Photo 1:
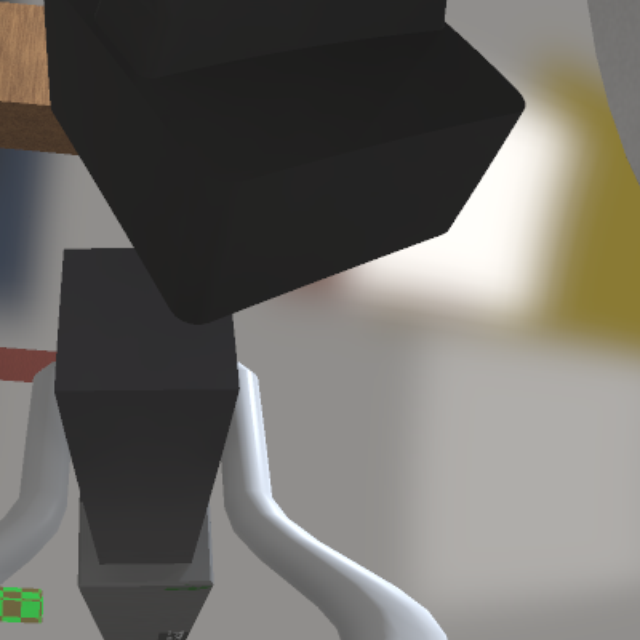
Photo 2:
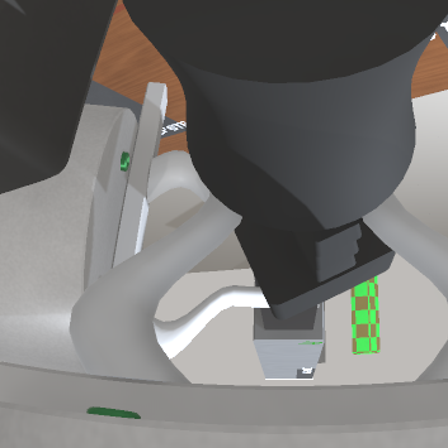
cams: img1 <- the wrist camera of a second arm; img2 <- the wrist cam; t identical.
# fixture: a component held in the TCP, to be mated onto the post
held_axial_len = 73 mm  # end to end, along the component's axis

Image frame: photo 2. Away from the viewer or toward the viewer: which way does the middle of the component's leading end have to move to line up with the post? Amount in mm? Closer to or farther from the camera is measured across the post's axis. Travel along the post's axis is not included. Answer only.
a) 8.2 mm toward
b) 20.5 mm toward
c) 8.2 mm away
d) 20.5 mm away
c
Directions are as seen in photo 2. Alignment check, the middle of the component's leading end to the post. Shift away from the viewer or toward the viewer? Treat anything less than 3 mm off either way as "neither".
Away
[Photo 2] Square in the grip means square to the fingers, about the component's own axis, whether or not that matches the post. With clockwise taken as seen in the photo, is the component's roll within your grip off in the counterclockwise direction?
Yes
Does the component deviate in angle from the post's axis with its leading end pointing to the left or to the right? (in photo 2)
Right
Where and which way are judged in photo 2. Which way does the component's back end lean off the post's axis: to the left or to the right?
Left
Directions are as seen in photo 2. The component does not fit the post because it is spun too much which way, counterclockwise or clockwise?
counterclockwise
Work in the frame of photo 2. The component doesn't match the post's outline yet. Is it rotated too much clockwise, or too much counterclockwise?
It's rotated too much counterclockwise.
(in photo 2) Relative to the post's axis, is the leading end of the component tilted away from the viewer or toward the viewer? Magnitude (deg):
Away, 3°
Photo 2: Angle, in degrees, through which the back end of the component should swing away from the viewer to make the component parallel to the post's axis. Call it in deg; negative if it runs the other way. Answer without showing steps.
3
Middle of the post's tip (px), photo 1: (145, 313)
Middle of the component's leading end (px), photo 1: (250, 156)
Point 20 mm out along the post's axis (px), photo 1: (146, 154)
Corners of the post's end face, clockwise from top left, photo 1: (63, 249), (225, 247), (239, 389), (54, 391)
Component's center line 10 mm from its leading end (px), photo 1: (274, 57)
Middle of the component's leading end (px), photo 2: (308, 241)
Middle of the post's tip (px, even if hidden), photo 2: (288, 235)
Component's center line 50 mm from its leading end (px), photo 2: (298, 98)
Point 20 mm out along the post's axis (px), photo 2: (288, 197)
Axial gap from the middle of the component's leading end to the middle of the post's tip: 16.4 mm
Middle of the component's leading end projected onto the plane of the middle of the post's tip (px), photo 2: (306, 268)
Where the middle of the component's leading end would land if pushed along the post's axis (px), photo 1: (229, 280)
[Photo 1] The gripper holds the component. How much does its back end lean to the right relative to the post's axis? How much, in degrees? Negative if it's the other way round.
3
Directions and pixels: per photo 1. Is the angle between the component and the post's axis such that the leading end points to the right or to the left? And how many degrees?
Left, 3°
